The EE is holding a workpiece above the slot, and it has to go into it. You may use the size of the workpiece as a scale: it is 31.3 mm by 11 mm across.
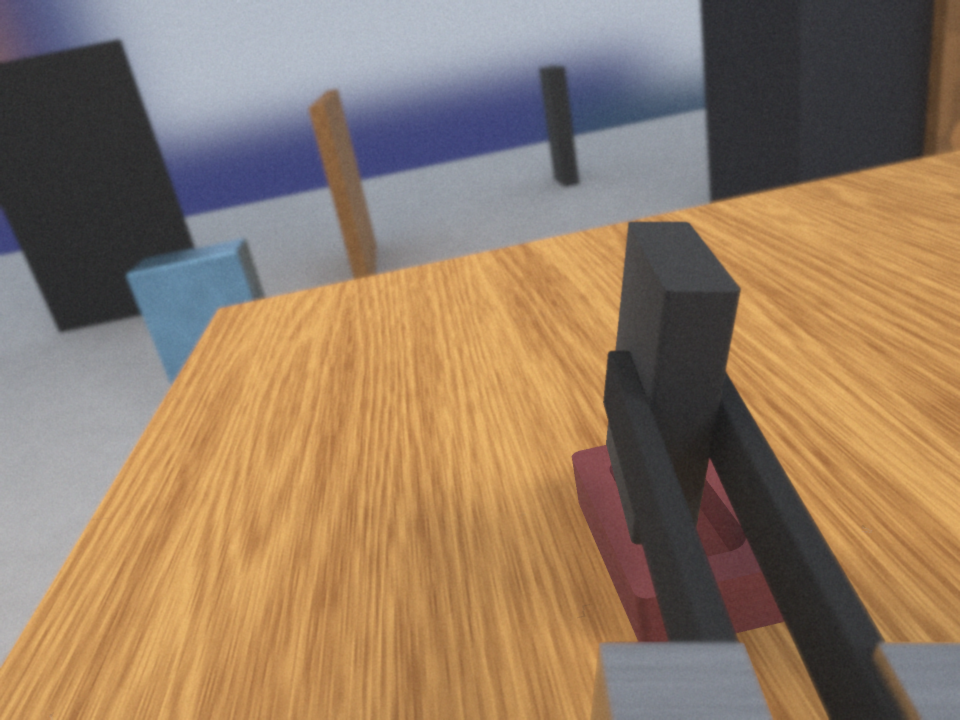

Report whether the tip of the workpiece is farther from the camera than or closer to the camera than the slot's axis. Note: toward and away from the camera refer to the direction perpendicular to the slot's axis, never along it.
closer
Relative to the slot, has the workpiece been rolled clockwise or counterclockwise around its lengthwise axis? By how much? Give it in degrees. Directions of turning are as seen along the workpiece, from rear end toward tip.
clockwise, 8°
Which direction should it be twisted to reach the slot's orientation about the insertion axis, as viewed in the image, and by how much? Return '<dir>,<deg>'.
counterclockwise,8
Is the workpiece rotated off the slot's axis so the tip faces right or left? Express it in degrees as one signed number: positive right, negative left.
-11
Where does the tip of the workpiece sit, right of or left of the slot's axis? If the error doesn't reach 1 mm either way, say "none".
left
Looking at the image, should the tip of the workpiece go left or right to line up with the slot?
right
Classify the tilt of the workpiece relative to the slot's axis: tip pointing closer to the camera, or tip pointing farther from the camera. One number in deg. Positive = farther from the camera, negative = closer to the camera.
2
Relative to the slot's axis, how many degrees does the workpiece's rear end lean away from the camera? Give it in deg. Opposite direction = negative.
-2
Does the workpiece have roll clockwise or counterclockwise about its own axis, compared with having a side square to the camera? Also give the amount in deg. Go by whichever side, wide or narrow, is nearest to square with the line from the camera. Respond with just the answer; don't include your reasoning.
counterclockwise, 16°
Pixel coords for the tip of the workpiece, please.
[645, 487]
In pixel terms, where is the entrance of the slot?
[671, 498]
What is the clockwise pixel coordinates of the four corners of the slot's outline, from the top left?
[604, 461], [680, 444], [755, 545], [661, 567]
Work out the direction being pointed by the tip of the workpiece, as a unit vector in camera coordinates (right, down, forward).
[0.00, 0.88, 0.48]
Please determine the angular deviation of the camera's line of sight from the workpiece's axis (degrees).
52°
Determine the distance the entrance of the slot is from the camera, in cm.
16.8 cm
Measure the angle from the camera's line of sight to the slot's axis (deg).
53°
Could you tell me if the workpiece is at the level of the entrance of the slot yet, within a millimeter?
no
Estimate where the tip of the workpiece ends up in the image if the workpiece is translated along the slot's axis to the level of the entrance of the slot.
[652, 546]
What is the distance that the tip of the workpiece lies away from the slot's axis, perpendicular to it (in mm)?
16.1 mm
